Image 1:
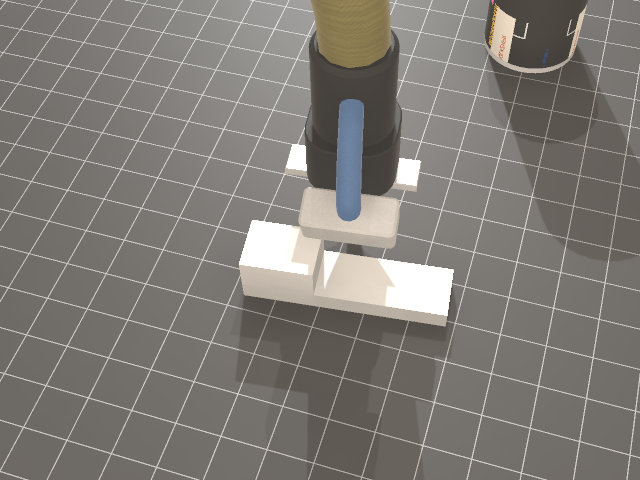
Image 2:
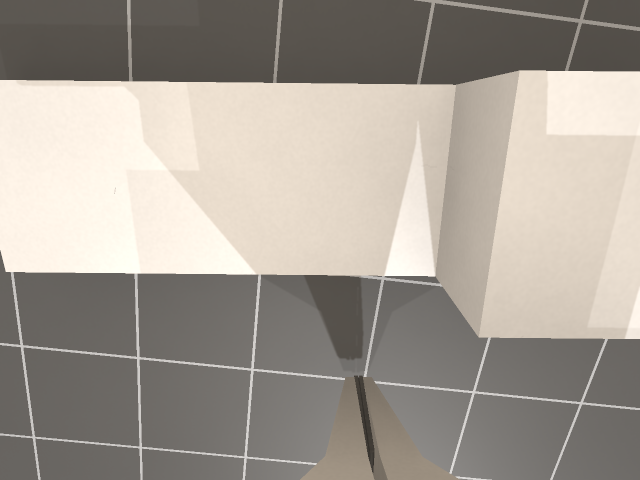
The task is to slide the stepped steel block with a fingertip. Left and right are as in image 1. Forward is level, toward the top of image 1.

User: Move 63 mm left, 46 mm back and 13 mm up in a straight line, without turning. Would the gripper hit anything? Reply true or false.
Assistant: true
